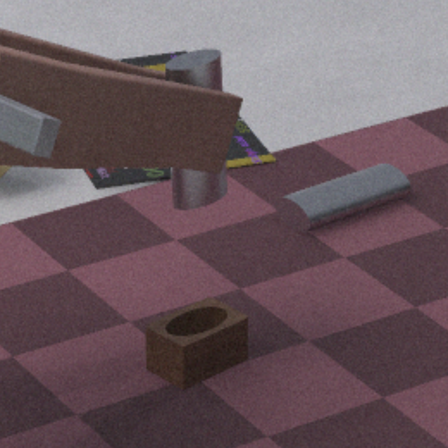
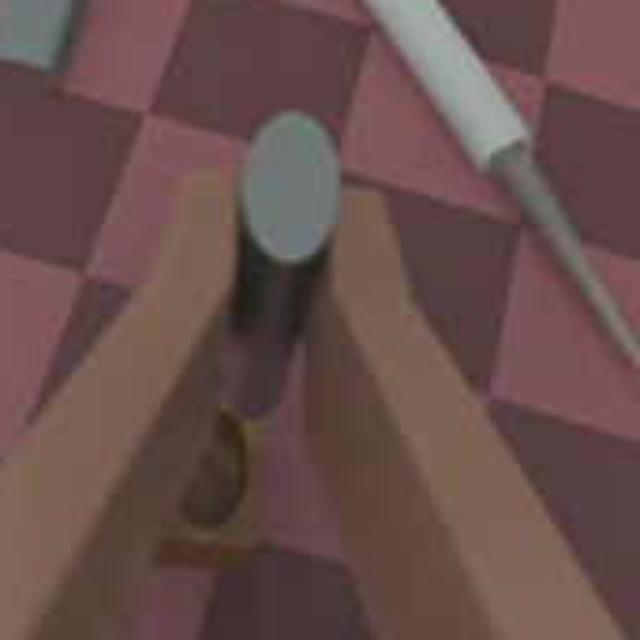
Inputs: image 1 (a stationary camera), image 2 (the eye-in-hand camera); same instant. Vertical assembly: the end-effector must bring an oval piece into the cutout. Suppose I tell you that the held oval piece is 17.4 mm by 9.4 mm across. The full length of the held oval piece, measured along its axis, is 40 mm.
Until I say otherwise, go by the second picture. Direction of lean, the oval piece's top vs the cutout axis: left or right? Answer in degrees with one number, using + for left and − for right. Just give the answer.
2
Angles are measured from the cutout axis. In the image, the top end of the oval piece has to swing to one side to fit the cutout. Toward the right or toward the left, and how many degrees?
Toward the right, 2°
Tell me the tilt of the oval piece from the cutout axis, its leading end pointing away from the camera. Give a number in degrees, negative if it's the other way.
1
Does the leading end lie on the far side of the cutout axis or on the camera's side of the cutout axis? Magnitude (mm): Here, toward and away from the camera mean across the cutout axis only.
Far side, 0.5 mm
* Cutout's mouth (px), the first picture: (196, 321)
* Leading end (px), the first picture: (200, 198)
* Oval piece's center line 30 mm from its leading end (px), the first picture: (195, 93)
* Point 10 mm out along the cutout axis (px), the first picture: (196, 288)
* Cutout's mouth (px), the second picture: (210, 466)
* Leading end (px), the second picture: (254, 357)
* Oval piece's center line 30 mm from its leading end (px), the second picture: (280, 234)
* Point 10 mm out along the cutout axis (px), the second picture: (217, 441)
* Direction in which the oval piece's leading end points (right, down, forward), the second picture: [-0.01, 0.45, 0.89]
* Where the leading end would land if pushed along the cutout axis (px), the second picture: (220, 466)
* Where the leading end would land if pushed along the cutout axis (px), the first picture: (201, 322)
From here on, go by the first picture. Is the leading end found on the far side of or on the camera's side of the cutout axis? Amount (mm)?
Camera's side, 1.0 mm
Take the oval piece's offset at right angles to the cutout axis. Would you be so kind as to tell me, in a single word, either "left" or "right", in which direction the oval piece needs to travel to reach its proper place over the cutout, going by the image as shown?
left
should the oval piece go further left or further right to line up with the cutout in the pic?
further left
